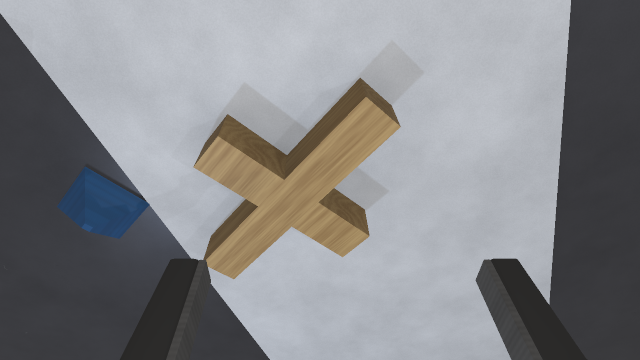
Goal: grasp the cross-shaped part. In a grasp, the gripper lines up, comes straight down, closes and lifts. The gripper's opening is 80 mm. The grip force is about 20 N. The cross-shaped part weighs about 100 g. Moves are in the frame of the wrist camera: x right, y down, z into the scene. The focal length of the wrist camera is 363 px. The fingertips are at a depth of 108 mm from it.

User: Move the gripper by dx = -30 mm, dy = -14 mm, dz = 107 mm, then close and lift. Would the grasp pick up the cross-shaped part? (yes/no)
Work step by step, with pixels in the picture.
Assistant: Open fingertips: (213, 201) and (349, 201)
Their height above the table: 29 mm
Way in: clear.
Between the pads: nothing. They close 2 mm short of it.
Answer: no
